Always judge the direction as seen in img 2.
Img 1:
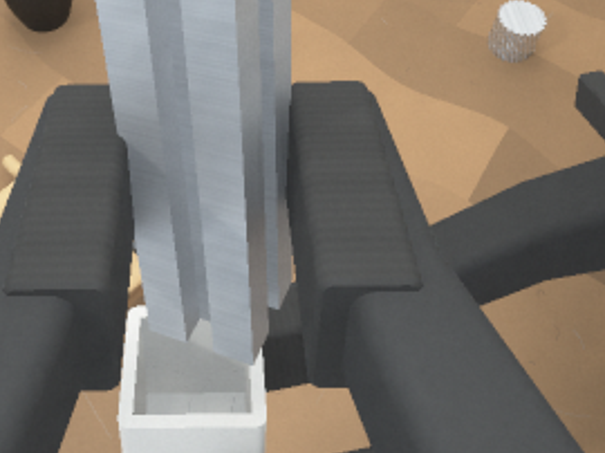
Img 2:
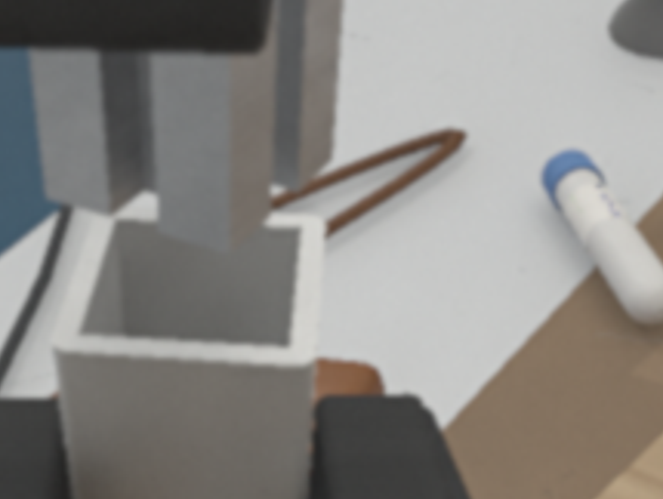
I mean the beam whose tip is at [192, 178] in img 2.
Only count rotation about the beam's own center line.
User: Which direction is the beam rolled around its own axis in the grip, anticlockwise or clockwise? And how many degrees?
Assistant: Clockwise, 25°
